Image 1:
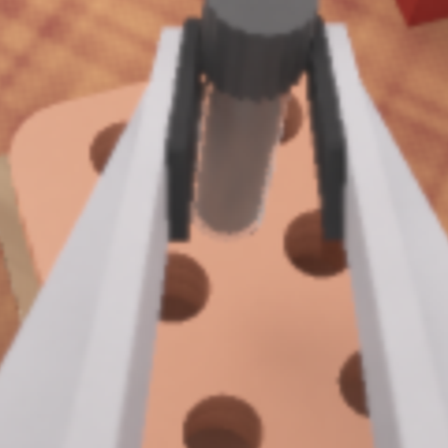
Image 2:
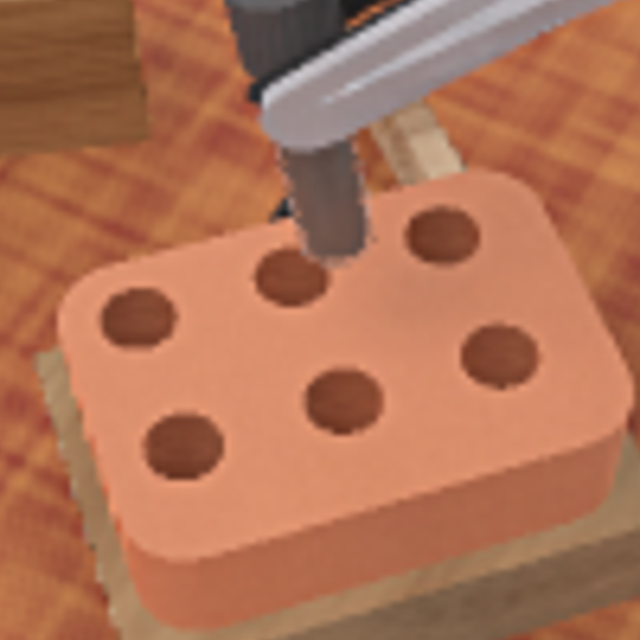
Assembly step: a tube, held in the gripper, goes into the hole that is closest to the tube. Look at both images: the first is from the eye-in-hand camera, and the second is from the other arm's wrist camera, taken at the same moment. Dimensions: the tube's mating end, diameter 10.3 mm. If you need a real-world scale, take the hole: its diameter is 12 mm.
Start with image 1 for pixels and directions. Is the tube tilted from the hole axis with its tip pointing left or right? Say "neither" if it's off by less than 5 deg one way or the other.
neither
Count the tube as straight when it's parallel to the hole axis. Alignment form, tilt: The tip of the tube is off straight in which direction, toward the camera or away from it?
The tip is off straight by 9° toward the camera.
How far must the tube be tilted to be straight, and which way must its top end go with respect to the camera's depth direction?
9 degrees, top end toward the camera
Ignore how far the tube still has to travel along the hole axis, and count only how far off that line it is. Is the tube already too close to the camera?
No
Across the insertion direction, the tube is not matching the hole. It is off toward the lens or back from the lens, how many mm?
Back from the lens, 1 mm.
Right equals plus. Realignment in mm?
-7 mm
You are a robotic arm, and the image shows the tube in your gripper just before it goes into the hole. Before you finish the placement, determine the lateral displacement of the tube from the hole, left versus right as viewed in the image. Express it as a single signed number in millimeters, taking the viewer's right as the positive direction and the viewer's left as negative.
+7 mm
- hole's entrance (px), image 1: x=171, y=287
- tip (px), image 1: x=225, y=213
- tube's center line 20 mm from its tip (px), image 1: x=240, y=126
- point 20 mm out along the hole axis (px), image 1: x=174, y=237
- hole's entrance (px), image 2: x=343, y=400
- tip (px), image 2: x=338, y=242
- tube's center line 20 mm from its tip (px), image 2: x=312, y=133
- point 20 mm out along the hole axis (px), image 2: x=342, y=316
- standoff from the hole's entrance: 27 mm
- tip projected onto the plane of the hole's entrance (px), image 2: x=340, y=363
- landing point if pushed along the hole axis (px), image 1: x=215, y=285
